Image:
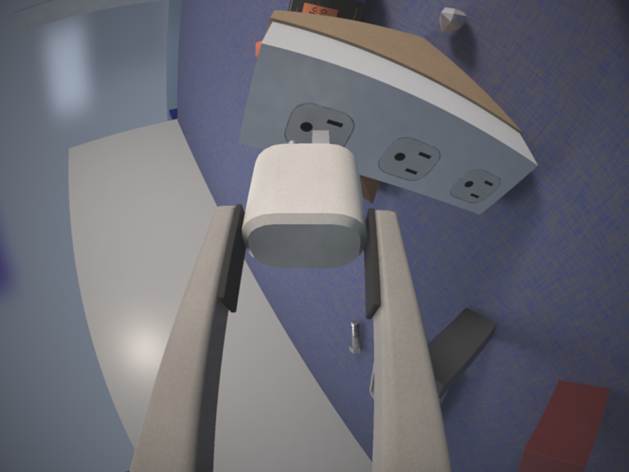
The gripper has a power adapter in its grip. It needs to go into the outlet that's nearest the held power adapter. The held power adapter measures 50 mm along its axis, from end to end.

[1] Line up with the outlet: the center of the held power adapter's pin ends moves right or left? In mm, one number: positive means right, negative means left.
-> 4
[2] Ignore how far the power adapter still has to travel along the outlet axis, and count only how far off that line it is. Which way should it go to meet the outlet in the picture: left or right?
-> Right
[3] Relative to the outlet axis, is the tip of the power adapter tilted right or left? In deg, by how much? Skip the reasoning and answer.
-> 2° left
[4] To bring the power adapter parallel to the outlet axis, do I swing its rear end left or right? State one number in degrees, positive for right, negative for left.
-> -2
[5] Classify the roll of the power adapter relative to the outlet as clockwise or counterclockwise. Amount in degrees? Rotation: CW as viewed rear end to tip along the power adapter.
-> 19° counterclockwise
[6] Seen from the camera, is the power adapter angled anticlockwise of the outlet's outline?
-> Yes
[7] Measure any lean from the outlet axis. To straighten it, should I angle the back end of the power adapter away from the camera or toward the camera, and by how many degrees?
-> Away from the camera, 4 degrees
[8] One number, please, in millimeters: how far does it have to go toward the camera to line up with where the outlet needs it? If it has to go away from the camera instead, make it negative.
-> -4 mm
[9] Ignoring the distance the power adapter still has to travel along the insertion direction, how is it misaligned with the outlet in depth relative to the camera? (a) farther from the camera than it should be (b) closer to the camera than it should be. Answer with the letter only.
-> b
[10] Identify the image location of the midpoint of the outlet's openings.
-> (318, 130)
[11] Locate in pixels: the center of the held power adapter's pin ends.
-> (307, 144)
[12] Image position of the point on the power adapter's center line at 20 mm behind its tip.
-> (306, 178)
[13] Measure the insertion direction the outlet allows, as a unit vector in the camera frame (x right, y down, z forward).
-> [0.04, -0.85, 0.52]
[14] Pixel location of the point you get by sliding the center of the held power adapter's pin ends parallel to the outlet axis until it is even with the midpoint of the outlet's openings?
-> (309, 123)
